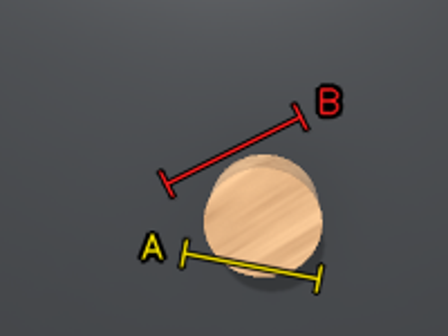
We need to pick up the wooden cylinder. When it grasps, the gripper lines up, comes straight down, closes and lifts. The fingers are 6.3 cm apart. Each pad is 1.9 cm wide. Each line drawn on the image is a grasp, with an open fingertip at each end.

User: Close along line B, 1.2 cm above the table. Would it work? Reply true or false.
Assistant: false
